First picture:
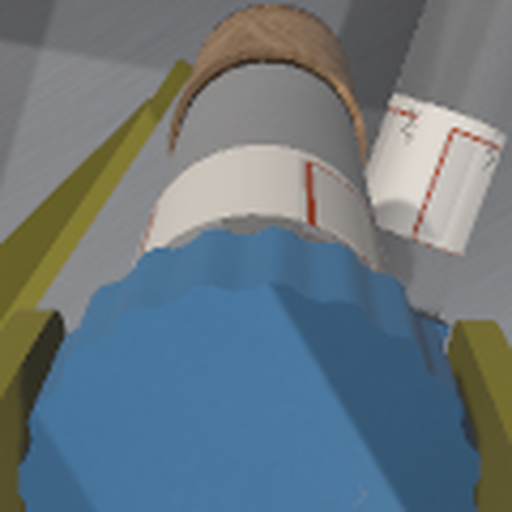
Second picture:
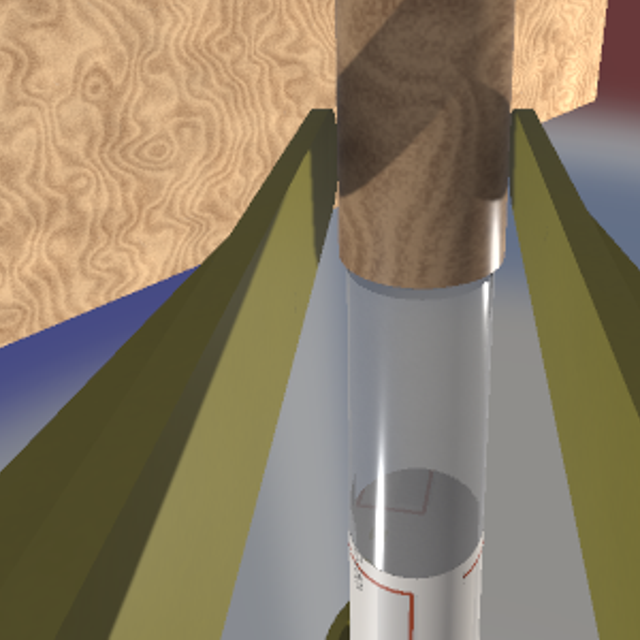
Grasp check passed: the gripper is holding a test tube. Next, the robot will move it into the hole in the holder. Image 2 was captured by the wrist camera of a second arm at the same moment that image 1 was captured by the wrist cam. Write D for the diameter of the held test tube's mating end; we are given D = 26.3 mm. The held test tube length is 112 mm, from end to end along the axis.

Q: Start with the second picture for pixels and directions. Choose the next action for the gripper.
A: It's lined up and straight, so guide it straight in.
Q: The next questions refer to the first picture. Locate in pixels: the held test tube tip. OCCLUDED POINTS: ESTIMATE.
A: (268, 151)
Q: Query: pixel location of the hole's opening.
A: (267, 147)
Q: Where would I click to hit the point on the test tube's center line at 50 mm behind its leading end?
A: (263, 249)
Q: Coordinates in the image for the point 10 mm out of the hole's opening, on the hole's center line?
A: (266, 163)
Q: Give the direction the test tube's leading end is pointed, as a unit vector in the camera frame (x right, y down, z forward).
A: [-0.02, -0.36, 0.93]
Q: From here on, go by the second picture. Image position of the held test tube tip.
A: (420, 258)
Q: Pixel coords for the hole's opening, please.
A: (421, 249)
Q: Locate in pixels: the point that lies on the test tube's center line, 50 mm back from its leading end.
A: (416, 495)
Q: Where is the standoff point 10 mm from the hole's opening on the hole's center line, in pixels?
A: (421, 300)
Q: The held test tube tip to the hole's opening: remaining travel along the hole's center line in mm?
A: 1.7 mm
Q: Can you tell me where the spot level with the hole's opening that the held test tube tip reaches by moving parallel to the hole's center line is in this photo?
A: (420, 249)
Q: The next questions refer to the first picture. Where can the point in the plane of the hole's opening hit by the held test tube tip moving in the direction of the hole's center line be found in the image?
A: (268, 148)
